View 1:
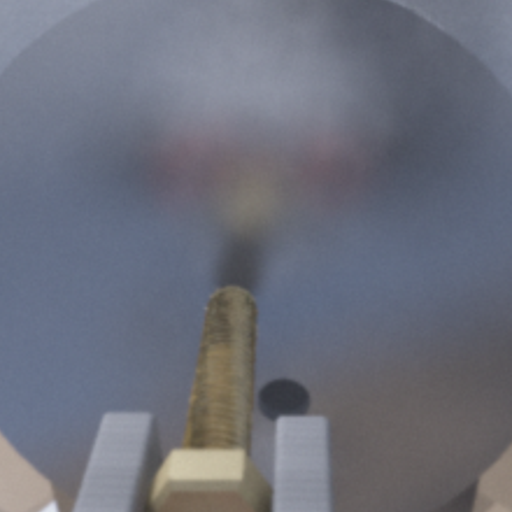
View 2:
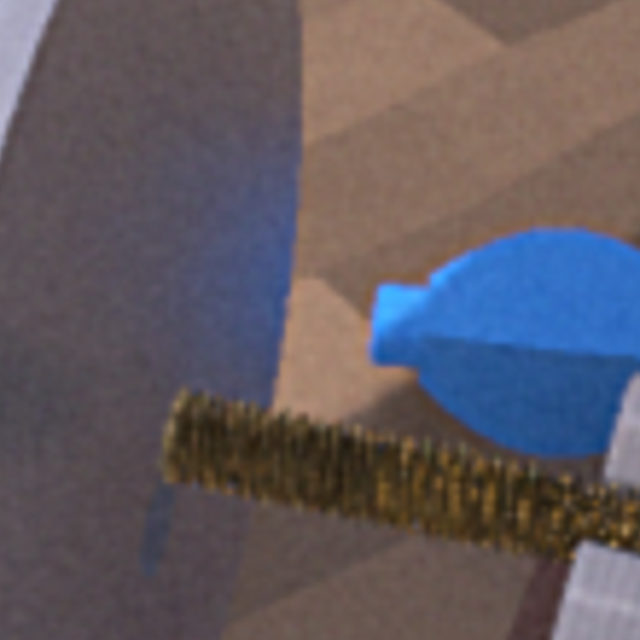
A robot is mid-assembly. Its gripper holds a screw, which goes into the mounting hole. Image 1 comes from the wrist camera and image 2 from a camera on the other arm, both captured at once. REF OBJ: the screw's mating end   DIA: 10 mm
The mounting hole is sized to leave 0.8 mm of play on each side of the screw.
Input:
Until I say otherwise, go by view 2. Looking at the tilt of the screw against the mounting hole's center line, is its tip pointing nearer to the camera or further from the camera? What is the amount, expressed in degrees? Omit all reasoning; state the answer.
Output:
nearer, 2°

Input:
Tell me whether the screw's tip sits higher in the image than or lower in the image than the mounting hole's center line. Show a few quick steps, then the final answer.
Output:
Tip at (174,434), mounting hole at (157,528)
Gap along the axis ≈ 6.0 mm
Pushed straight in, it lands at (117,422)
Its miss has a component of 95.2 px toward the top of the picture
Scale that way ≈ 9.57 px/mm
Offset = 95.2 / 9.57 = 9.9 mm
Answer: higher

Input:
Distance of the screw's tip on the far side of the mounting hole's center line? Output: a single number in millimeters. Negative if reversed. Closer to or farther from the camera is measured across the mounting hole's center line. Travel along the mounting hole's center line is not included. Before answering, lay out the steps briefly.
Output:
View 2: tip at (174,434), mounting hole at (157,528)
View 1: tip at (232,308), mounting hole at (283,401)
Let g be the gap along the axis, d the offset away from view 2's camera, and s the offset downward in view 2
s ≈ -9.9 mm
In view 2 it looks -0.2 mm out along the axis: 0.97 g + 0.24 d = -0.2
In view 1 it looks -10.3 mm across the axis (right is positive): 0.7 d - 0.71 s = -10.3
Solving: g = 5.9 mm, d = -24.8 mm
Answer: -24.8
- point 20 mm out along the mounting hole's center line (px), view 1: (282,457)
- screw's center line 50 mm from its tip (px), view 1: (212,483)
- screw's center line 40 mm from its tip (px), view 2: (565,520)
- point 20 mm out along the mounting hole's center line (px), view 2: (332,565)
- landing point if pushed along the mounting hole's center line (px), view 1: (234,295)
